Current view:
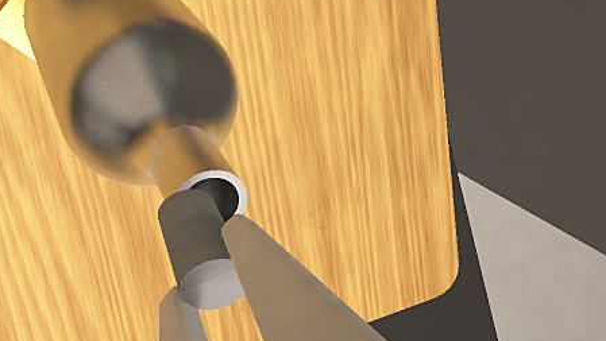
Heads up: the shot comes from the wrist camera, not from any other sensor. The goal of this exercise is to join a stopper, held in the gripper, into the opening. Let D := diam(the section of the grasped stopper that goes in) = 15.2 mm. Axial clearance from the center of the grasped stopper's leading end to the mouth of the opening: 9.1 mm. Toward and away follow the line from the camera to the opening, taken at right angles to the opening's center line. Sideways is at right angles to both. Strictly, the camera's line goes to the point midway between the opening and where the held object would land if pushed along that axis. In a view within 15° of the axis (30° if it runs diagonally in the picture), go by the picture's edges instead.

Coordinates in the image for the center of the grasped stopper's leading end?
[186, 211]

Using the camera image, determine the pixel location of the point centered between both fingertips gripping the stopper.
[207, 264]

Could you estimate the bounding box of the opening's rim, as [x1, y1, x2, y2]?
[180, 177, 238, 229]

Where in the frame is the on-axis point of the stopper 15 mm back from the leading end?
[204, 258]

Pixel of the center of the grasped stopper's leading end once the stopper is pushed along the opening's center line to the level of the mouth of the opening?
[174, 190]

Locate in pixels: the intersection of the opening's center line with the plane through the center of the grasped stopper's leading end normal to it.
[222, 224]

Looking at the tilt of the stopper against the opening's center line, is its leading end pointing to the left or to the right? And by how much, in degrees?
6° right

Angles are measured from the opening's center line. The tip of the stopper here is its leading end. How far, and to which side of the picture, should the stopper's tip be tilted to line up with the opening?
6° to the left

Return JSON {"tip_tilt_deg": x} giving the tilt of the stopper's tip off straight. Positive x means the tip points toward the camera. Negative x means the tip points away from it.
{"tip_tilt_deg": 8}

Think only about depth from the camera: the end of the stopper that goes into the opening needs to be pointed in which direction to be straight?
Away from the camera

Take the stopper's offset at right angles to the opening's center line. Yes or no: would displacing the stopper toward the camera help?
No

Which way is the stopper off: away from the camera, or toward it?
toward
